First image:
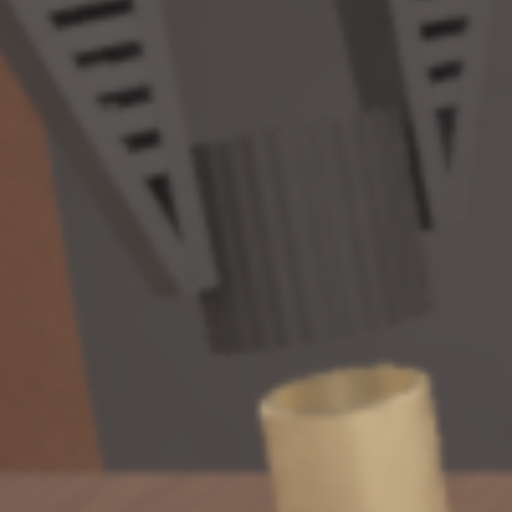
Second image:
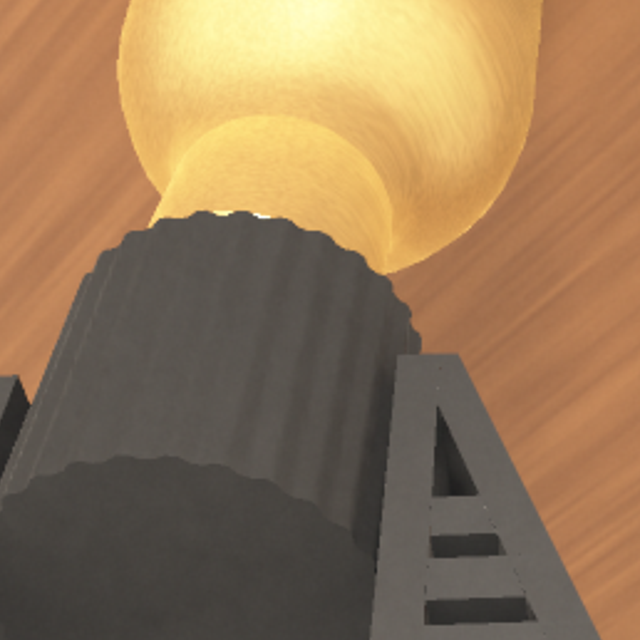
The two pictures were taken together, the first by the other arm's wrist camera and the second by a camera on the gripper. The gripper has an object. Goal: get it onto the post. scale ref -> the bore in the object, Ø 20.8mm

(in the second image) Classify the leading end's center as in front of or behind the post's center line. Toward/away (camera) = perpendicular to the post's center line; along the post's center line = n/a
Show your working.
The second image: leading end at [248, 351], post at [243, 322]
The first image: leading end at [322, 329], post at [344, 389]
Let g be the gap along the axis, d the offset away from the second image's camera, and s the offset to the right in the second image
s ≈ 1.1 mm
In the second image it looks 2.0 mm out along the axis: 0.6 g + 0.8 d - 0.01 s = 2.0
In the first image it looks 7.3 mm out along the axis: 0.97 g + 0.24 d + 0.03 s = 7.3
Solving: g = 8.4 mm, d = -3.8 mm
=> in front
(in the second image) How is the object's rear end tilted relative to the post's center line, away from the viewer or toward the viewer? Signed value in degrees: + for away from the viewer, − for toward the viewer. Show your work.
Leading end at [248, 351]
20 mm back along its center line: [195, 556]
If it were straight, that would be at [187, 531]
The difference has a component of 22.6 px away from the viewer
At about 11.11 px/mm, that's 22.6 / 11.11 = 2.0 mm
Its rear end leans asin(2.0 / 20) = 6° that way, so its leading end points toward the viewer
=> 6
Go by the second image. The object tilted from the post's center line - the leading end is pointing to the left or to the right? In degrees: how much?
left, 3°
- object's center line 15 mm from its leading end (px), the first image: [299, 201]
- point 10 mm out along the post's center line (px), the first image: [332, 308]
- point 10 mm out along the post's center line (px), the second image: [217, 397]
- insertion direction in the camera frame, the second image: [0.08, -0.56, 0.83]
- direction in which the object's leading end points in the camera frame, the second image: [0.07, -0.65, 0.76]
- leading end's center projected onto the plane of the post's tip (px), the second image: [269, 289]
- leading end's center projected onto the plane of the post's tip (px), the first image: [332, 399]
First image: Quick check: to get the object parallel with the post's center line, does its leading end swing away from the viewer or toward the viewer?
away
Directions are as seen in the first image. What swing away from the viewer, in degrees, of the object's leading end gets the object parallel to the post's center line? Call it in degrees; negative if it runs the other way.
6
